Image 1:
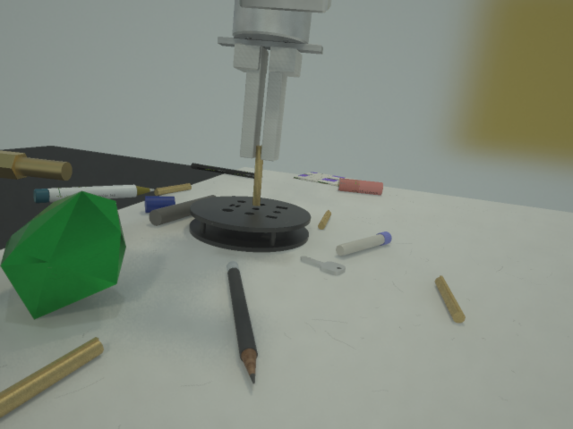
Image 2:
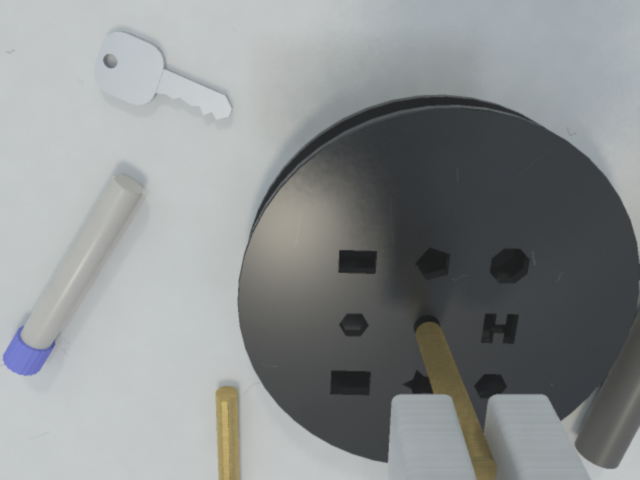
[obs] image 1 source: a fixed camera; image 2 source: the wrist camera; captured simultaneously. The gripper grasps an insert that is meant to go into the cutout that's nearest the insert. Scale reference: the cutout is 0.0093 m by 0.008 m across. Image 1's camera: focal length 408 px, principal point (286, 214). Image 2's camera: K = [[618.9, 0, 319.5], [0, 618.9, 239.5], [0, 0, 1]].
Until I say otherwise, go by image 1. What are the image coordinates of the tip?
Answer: (256, 205)
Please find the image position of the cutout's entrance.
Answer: (255, 208)
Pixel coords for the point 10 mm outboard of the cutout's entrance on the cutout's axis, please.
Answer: (256, 199)
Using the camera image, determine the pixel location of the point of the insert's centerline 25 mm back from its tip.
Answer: (257, 180)
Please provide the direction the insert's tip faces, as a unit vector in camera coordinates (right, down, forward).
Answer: [-0.09, 0.95, 0.29]
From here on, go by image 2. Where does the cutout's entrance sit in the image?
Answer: (426, 326)
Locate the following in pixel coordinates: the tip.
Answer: (428, 333)
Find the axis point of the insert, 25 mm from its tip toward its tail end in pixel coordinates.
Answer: (445, 380)
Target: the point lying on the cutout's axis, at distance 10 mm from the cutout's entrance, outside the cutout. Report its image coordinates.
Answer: (432, 344)
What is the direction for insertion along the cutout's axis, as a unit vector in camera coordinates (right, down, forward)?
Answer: [0.00, -0.37, 0.93]
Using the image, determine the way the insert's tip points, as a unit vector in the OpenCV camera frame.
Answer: [-0.01, -0.34, 0.94]
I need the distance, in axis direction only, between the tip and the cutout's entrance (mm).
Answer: 4.1
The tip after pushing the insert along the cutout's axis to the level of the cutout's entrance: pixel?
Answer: (426, 326)
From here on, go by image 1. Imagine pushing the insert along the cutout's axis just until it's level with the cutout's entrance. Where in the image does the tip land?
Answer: (255, 208)
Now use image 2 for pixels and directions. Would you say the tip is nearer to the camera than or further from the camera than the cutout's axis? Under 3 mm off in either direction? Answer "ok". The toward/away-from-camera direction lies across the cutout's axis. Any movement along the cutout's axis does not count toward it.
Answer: ok
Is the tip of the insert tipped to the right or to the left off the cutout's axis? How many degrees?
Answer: 1° left
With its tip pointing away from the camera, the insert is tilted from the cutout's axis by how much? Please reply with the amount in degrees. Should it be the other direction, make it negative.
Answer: 2
